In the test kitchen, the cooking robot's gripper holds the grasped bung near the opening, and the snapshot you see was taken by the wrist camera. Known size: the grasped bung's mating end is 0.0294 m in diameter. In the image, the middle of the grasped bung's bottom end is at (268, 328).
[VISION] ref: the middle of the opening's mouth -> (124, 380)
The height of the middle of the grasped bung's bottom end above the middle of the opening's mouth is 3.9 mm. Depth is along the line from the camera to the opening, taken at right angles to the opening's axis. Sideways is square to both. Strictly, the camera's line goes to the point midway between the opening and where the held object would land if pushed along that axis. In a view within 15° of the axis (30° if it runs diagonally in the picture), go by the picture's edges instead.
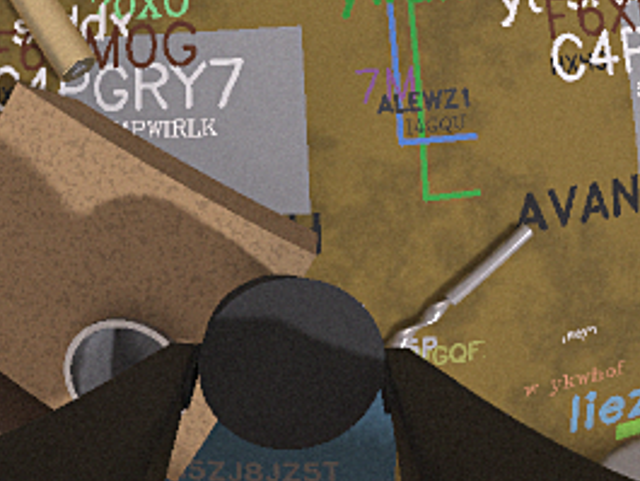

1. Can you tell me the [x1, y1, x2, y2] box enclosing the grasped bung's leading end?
[217, 280, 319, 375]

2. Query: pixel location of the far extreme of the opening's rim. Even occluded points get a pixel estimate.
(97, 418)

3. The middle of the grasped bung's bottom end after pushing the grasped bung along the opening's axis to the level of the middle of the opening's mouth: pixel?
(270, 324)

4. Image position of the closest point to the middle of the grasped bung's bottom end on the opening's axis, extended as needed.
(119, 385)

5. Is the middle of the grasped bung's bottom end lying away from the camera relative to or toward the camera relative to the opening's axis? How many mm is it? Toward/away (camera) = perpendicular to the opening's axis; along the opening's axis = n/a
34.4 mm toward

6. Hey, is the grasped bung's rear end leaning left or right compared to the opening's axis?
right

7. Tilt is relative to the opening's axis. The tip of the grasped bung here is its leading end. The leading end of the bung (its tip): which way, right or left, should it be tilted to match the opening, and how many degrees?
Right, 5.8°

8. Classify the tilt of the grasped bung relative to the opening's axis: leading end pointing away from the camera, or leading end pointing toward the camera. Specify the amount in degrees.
11.5 degrees away

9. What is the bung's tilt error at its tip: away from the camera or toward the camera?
The tip is off by 11.5° away from the camera.

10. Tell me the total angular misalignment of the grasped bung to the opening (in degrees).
12.9
